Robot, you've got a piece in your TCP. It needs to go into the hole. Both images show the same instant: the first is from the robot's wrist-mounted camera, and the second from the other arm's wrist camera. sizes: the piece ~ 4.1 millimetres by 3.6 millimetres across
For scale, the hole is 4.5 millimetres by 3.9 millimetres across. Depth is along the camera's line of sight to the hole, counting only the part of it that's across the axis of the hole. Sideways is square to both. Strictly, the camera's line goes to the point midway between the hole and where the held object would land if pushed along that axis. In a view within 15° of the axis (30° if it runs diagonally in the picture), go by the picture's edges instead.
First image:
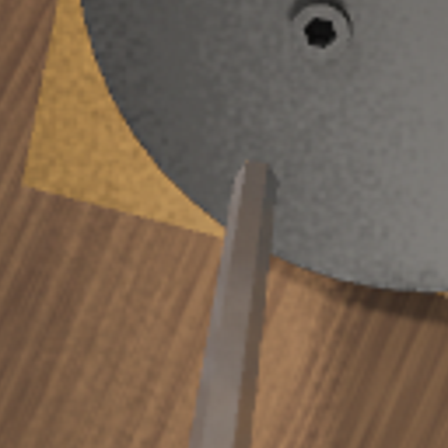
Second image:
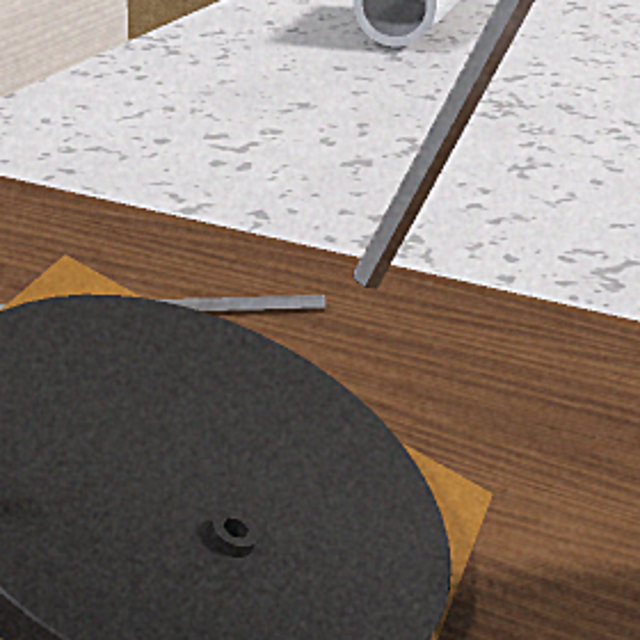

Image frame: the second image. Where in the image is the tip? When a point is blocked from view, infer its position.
(364, 281)
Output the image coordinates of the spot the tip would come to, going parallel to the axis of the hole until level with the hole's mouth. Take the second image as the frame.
(236, 528)
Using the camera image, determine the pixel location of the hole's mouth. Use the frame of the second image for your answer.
(236, 528)
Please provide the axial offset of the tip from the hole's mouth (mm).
48.5
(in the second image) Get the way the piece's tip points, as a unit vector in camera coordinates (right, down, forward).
[-0.39, 0.78, 0.48]
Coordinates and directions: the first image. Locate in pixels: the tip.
(256, 178)
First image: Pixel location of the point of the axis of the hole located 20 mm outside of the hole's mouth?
(298, 82)
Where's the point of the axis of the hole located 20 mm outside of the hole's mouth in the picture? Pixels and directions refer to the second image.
(284, 434)
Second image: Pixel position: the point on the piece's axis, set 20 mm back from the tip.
(434, 151)
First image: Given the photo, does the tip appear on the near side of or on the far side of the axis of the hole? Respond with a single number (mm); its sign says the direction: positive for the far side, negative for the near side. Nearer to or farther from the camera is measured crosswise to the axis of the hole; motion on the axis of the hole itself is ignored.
0.1
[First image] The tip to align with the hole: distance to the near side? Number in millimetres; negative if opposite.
0.1
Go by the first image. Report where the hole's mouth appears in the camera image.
(320, 32)
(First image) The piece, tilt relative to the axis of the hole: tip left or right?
left
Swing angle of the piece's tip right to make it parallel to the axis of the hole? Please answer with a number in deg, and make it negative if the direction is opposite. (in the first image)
7
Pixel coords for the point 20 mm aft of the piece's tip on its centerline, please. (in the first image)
(242, 280)
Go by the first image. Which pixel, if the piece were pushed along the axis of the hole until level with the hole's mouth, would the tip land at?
(319, 33)
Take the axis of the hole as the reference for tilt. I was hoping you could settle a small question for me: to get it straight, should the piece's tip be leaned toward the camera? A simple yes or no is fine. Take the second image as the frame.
No
